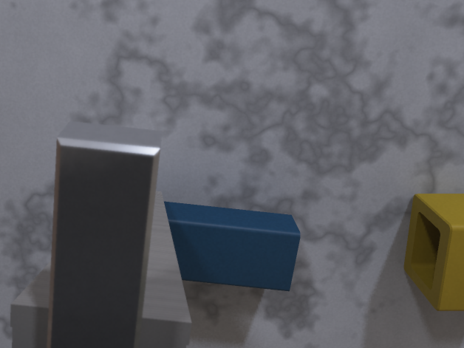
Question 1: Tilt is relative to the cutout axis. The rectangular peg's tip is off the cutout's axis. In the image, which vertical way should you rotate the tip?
Up
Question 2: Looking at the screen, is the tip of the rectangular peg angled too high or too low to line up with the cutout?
Too low
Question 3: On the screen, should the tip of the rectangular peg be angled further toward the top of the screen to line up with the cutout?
Yes
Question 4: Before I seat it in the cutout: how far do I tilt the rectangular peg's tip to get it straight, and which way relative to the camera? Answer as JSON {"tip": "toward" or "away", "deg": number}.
{"tip": "toward", "deg": 3}
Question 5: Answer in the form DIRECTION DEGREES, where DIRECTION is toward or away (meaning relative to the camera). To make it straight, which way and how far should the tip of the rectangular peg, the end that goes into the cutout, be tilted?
toward 3
